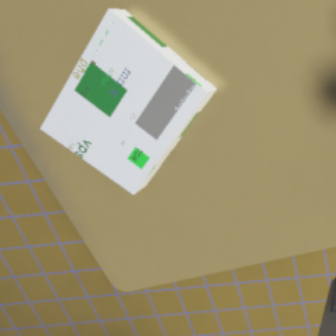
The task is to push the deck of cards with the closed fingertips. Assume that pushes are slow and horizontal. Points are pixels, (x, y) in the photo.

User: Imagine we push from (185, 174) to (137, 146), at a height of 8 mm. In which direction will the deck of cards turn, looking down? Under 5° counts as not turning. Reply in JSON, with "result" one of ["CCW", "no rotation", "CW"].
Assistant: {"result": "CW"}
